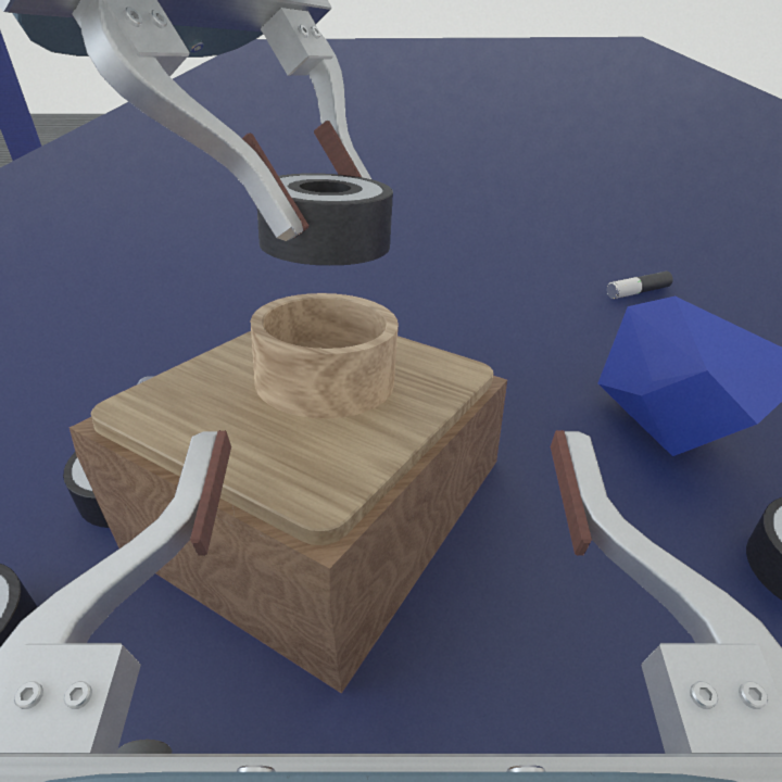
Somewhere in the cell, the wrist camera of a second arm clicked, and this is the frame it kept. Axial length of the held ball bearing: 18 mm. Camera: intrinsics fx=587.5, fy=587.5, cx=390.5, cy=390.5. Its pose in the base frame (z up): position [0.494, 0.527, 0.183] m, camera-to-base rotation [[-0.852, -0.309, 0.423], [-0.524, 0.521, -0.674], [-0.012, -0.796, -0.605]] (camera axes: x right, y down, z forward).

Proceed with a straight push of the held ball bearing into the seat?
Yes. It's lined up and straight, so guide it straight in.
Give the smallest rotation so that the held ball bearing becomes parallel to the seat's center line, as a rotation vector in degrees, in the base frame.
[0, 0, 0]
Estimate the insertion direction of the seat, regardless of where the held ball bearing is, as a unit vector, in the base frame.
[0.00, 0.14, -0.99]
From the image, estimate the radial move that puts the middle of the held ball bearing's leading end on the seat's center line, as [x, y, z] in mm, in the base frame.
[-0.1, 0.0, 0.0]
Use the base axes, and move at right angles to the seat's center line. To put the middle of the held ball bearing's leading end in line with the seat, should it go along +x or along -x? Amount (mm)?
-x, 0.1 mm
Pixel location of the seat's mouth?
(325, 320)
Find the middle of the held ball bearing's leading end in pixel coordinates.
(325, 244)
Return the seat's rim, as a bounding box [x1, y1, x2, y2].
[263, 297, 385, 347]
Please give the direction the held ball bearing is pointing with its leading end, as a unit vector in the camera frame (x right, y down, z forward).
[-0.06, 0.86, 0.51]
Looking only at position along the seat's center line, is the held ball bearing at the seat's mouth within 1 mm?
no
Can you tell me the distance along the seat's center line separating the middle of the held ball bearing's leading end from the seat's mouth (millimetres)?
26.3 mm
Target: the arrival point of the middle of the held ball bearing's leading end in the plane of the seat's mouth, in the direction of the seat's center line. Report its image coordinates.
(325, 320)
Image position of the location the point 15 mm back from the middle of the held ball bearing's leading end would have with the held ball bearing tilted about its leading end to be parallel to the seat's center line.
(325, 195)
